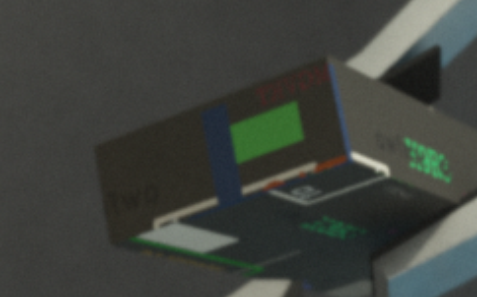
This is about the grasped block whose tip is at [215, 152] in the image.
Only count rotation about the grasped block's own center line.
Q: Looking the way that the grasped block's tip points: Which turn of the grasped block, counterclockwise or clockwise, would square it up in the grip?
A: clockwise
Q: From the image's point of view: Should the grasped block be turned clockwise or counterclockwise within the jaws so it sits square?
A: counterclockwise
